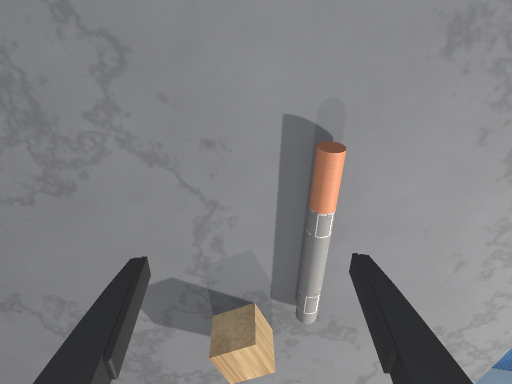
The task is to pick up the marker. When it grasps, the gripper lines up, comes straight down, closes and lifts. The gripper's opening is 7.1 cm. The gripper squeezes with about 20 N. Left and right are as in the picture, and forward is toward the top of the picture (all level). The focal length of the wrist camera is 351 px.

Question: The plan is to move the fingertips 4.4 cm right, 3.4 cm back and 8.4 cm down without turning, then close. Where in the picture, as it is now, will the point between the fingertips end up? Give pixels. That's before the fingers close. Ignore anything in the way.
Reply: (322, 207)

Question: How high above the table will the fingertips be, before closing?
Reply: 1.0 cm

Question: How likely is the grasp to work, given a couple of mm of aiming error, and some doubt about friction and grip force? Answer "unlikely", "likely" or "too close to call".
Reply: too close to call
